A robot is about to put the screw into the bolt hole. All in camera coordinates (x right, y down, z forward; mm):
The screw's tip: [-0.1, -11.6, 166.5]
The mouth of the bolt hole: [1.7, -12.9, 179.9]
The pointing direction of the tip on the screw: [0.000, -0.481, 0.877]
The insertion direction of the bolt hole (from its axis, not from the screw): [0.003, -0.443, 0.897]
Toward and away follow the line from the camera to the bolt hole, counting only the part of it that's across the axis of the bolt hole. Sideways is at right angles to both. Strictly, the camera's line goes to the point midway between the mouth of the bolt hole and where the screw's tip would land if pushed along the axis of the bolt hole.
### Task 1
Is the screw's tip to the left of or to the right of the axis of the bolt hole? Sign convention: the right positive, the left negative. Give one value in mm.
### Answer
-1.7

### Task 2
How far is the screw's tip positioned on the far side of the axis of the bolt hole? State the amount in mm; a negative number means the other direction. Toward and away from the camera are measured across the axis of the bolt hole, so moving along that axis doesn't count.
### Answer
-4.8

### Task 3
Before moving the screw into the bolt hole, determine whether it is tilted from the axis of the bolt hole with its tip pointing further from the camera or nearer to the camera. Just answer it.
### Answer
nearer

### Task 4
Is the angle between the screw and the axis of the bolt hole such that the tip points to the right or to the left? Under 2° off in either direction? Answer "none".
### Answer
none
